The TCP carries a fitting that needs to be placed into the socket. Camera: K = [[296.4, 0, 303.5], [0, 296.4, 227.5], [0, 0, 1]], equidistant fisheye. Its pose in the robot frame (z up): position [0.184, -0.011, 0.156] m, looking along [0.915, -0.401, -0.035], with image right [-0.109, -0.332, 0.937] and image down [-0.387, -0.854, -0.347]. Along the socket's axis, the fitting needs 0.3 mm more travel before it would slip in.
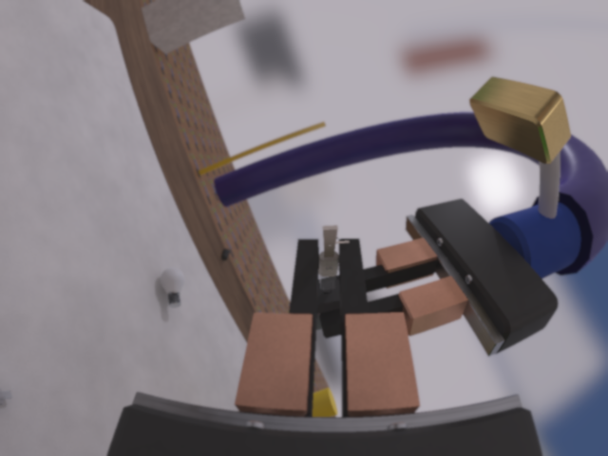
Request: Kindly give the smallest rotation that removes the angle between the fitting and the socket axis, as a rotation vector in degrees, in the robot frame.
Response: [0, 3, -11]
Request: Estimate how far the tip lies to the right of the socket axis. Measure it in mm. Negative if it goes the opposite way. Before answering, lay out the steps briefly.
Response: Tip at (327, 291), socket at (327, 291)
Gap along the axis ≈ 0.3 mm
Pushed straight in, it lands at (327, 291)
Its miss has a component of 0.2 px to the left
Scale that way ≈ 1.92 px/mm
Offset = 0.2 / 1.92 = 0.1 mm
Answer: -0.1
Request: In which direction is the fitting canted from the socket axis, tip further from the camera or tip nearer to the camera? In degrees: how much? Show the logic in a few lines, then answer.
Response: Tip at (327, 291)
30 mm back along its center line: (329, 255)
If it were straight, that would be at (326, 246)
The difference has a component of 8.1 px nearer to the camera
At about 1.43 px/mm, that's 8.1 / 1.43 = 5.7 mm
Its rear end leans asin(5.7 / 30) = 11° that way, so its tip points further from the camera
Answer: 11° further
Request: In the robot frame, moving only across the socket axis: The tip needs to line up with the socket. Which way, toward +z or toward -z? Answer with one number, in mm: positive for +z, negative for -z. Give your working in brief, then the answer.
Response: Move to the right ≈ 0.1 mm, along [-0.17, -0.29, 0.94]
Move further from the camera ≈ 0.0 mm, along [0.96, 0.15, 0.22]
z: 0.1 × 0.94 + 0.0 × 0.22 = 0.1 mm
Answer: 0.1
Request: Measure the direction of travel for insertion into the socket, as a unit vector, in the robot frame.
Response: [0.20, -0.95, -0.25]
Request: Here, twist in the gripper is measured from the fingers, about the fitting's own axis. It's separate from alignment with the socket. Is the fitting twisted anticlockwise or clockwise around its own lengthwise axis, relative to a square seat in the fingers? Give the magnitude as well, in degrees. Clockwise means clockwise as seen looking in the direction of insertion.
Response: Unclear from this view: probably between 13° clockwise and 34° anticlockwise. I'd look again from closer, or from another side.
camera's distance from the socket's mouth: 15.6 cm
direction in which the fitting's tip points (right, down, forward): [0.03, 0.69, 0.72]
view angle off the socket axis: 42°
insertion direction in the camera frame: [0.06, 0.82, 0.57]
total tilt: 11°
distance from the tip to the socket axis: 0.1 mm
